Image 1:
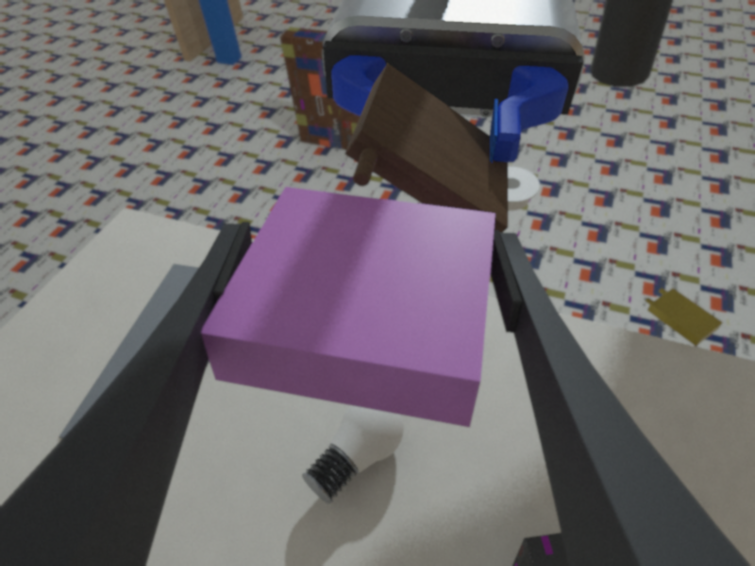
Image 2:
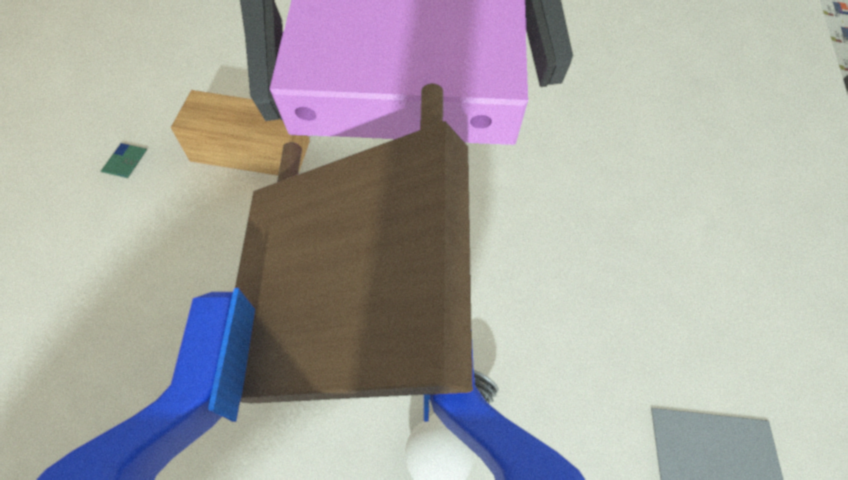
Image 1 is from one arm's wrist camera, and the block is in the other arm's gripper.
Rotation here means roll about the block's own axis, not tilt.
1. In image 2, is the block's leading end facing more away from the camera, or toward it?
Away
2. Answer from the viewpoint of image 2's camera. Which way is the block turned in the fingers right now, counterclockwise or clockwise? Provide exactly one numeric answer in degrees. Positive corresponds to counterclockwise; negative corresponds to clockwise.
32
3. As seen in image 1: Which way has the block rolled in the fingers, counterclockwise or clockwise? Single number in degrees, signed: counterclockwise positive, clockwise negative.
-32
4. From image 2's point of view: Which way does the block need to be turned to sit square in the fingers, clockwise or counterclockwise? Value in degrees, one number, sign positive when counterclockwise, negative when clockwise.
-32
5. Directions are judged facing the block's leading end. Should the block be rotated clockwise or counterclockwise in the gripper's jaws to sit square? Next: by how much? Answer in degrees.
32° counterclockwise
